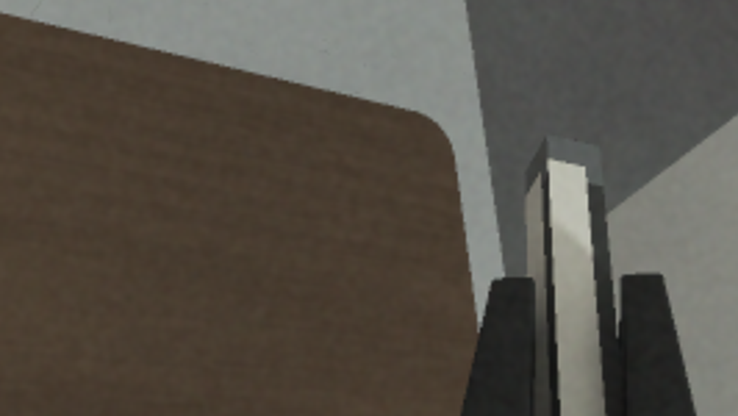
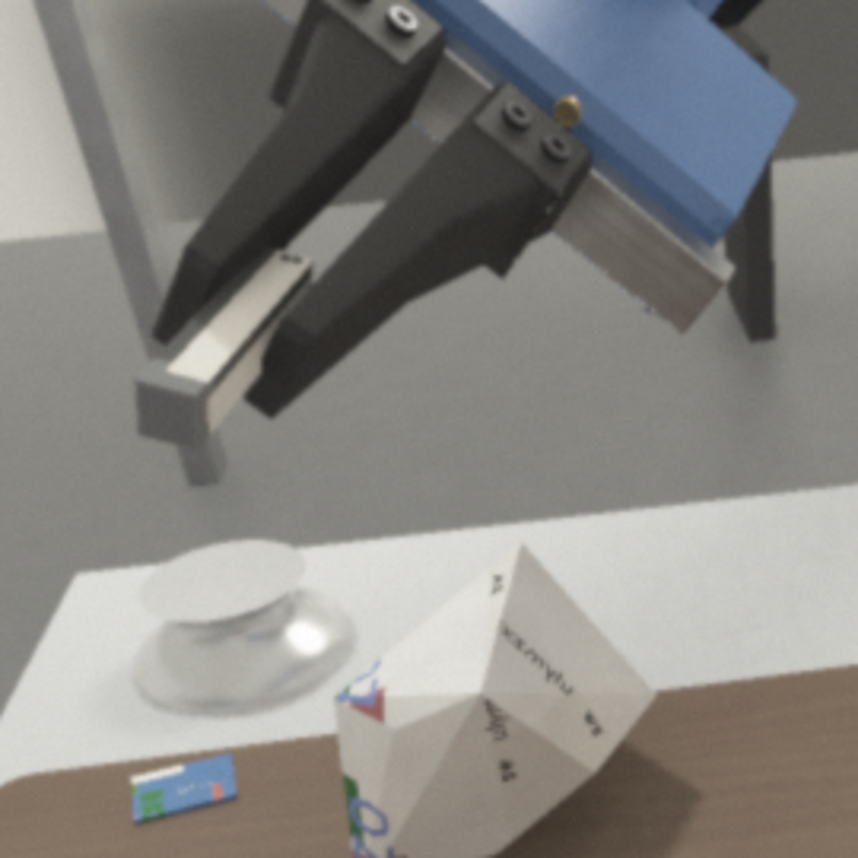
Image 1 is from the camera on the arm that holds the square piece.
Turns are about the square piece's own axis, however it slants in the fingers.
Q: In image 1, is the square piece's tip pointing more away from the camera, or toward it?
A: away
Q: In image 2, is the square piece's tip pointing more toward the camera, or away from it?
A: toward
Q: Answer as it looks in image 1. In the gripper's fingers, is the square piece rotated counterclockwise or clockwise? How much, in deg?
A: clockwise, 23°
